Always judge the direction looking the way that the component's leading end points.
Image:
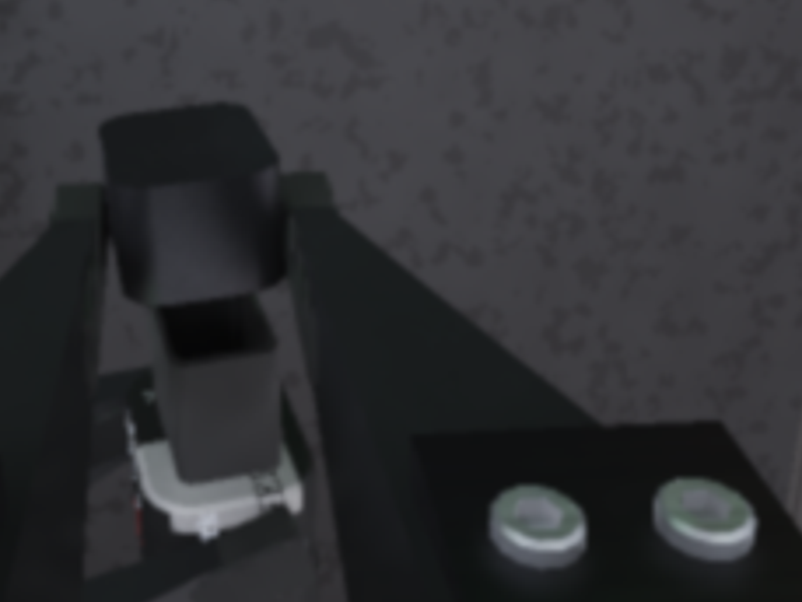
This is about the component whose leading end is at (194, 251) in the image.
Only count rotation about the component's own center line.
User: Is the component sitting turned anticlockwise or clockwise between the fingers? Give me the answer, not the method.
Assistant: anticlockwise

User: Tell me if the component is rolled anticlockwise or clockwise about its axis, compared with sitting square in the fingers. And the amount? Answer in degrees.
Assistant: anticlockwise, 7°
